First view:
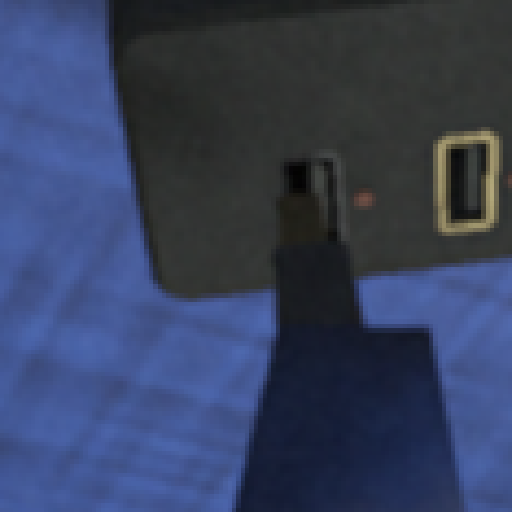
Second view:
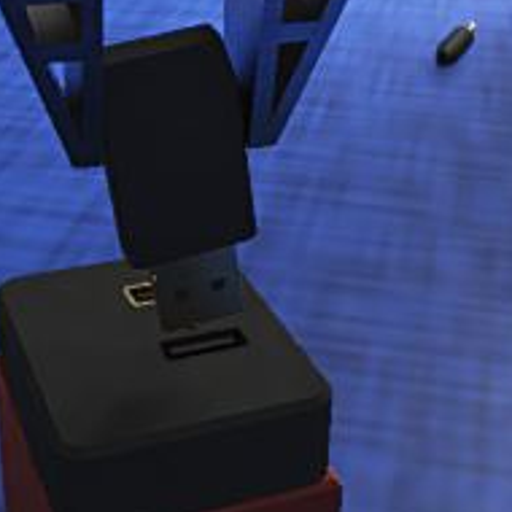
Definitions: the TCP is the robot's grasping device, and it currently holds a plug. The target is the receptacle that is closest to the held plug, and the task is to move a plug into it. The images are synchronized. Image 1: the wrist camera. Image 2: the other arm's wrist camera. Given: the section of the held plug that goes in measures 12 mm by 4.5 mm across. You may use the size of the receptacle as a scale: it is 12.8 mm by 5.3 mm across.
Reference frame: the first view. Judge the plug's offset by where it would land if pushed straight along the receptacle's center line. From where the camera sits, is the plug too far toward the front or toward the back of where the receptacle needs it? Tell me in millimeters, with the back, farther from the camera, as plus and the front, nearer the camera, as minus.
-1.3 mm
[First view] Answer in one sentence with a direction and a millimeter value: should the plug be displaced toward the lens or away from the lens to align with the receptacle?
It should be displaced 1.3 mm away from the lens.
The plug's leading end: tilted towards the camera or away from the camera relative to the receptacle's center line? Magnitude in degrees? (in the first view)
Away, 9 degrees
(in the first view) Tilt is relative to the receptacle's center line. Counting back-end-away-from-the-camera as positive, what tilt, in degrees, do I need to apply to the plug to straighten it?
9 degrees
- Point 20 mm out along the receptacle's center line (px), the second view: [205, 222]
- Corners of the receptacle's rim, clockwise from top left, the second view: [157, 342], [238, 327], [251, 345], [168, 361]
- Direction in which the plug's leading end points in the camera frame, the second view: [0.12, 0.86, 0.50]
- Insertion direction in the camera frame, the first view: [-0.17, -0.70, 0.69]
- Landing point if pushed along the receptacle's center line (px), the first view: [292, 197]
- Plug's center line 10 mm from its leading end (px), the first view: [309, 301]
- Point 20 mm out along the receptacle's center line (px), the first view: [336, 345]
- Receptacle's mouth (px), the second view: [204, 343]
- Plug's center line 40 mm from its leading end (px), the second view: [157, 54]
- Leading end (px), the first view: [299, 241]
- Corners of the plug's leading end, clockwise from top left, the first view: [276, 194], [320, 191], [322, 285], [279, 288]
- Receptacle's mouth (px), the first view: [313, 203]
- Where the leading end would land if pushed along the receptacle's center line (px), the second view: [201, 353]
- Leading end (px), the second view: [201, 314]
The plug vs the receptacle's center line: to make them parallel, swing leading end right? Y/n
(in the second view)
No
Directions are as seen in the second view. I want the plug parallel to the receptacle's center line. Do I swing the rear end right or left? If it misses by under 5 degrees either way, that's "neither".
Right
